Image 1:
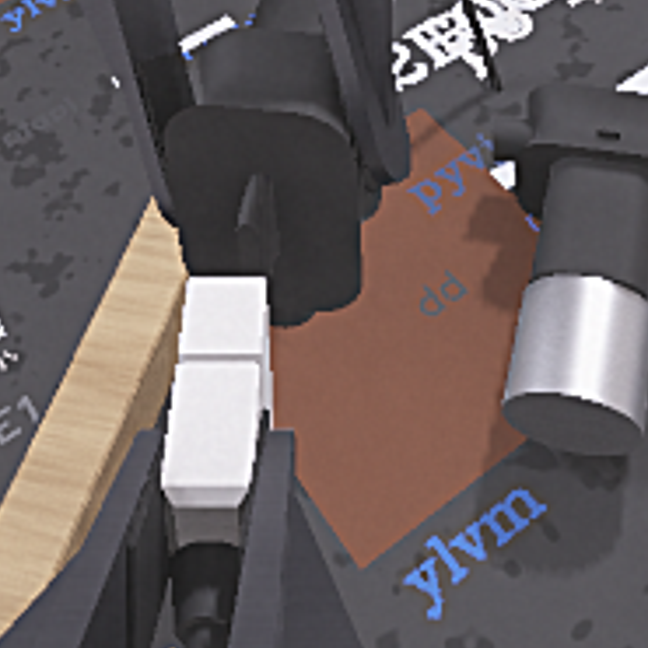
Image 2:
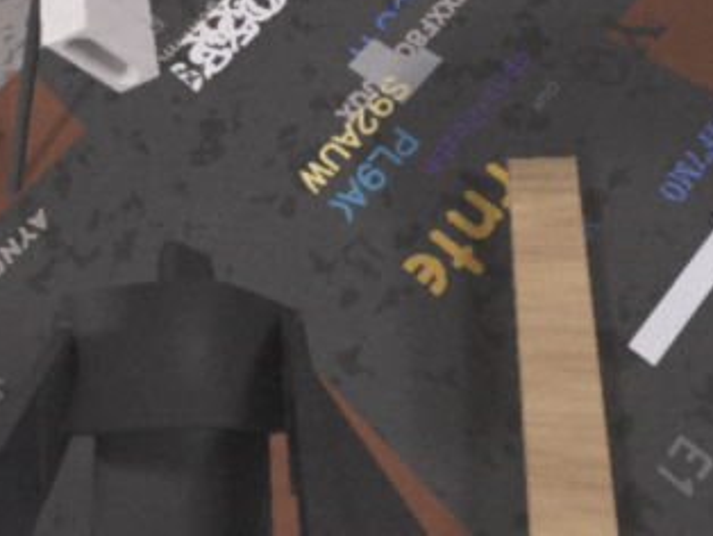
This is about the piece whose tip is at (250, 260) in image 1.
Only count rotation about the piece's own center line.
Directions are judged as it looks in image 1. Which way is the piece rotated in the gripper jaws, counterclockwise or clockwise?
Clockwise
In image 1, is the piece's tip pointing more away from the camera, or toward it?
Toward
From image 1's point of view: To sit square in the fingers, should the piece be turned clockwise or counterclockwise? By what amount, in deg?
Counterclockwise, 23 deg
